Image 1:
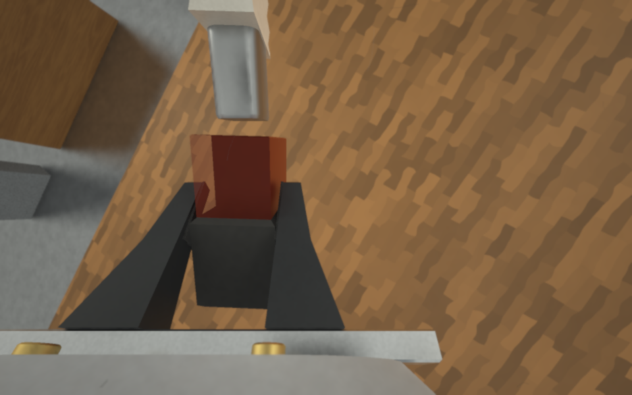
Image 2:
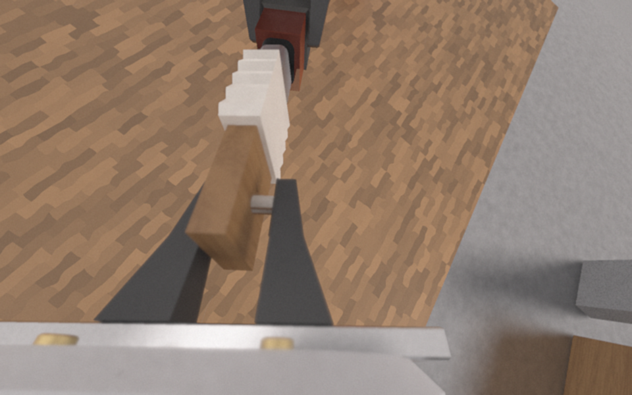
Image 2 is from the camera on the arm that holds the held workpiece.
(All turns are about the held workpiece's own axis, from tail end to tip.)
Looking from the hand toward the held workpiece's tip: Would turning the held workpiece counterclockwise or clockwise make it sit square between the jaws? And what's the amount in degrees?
0 degrees
